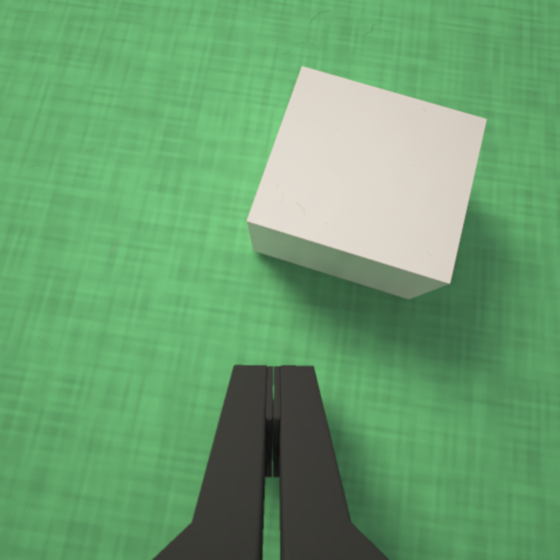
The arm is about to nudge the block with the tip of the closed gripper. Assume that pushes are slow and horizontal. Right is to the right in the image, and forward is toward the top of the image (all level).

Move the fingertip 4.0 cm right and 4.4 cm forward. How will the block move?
It slides, and turns counterclockwise by about 30° (seen from above).
